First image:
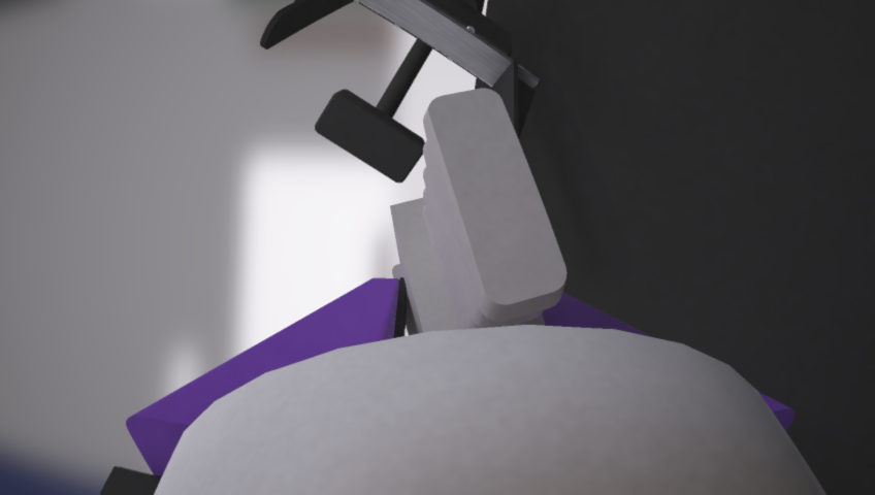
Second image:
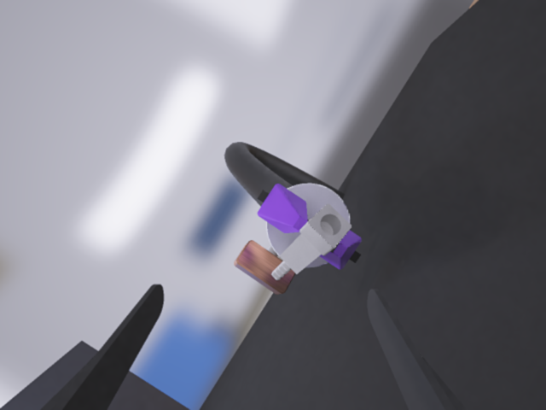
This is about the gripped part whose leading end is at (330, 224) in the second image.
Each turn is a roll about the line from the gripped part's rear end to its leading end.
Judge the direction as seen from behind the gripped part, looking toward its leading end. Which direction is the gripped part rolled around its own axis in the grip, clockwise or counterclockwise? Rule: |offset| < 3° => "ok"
Counterclockwise
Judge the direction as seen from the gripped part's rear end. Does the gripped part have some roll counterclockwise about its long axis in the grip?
Yes
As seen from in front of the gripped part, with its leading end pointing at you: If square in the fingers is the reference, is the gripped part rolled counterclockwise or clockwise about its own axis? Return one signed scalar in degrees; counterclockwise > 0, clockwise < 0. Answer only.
-16
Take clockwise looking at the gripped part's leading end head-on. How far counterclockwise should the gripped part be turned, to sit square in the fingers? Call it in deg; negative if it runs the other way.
16
